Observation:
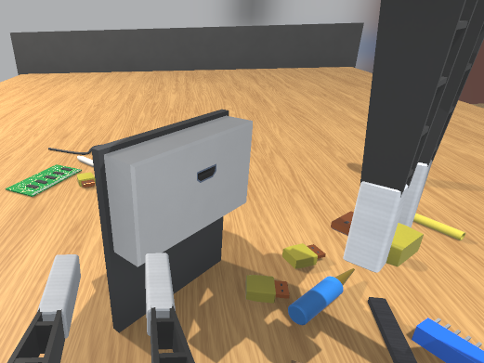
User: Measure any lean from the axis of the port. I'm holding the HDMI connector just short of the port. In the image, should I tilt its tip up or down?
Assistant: Down
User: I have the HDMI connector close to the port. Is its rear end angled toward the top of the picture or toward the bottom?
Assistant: Bottom
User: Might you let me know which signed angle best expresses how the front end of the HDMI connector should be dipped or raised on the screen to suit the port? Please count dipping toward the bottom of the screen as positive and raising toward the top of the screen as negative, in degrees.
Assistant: +4°
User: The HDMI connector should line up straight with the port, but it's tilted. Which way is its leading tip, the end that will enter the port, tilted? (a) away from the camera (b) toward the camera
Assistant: a
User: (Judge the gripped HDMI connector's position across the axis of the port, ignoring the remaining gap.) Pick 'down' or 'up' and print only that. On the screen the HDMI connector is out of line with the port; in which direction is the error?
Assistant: down
